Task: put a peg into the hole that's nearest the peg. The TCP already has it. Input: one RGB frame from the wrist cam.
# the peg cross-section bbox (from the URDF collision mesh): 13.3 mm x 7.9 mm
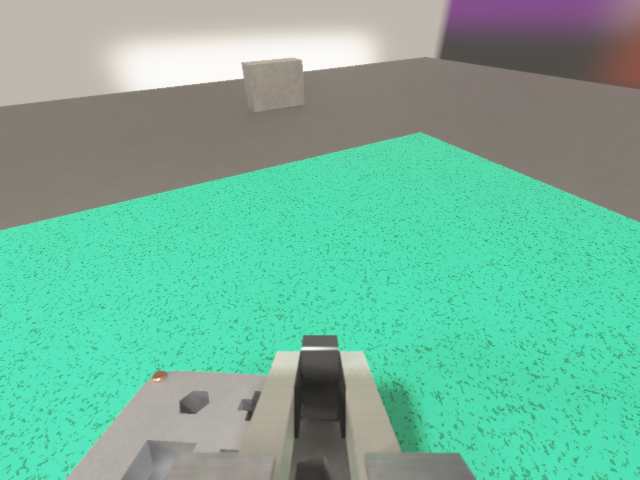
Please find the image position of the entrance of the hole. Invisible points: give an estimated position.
(320, 408)
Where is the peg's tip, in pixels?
(320, 411)
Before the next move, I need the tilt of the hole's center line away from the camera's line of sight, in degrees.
42°
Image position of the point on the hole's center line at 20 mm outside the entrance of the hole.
(320, 369)
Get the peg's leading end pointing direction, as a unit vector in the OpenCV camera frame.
[0.00, 0.95, 0.31]
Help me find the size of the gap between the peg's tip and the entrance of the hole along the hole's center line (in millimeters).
1.1 mm
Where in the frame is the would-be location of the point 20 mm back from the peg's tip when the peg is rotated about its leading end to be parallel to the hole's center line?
(320, 371)
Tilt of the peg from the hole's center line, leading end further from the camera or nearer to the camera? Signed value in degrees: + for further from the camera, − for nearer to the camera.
0
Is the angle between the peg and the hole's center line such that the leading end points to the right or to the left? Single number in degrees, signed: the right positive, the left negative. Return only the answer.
0
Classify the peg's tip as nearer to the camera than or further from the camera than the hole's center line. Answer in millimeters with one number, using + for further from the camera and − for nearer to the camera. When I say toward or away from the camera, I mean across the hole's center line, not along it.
-2.2
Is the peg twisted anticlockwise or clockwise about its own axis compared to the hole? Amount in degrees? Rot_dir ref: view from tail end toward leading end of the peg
Anticlockwise, 4°
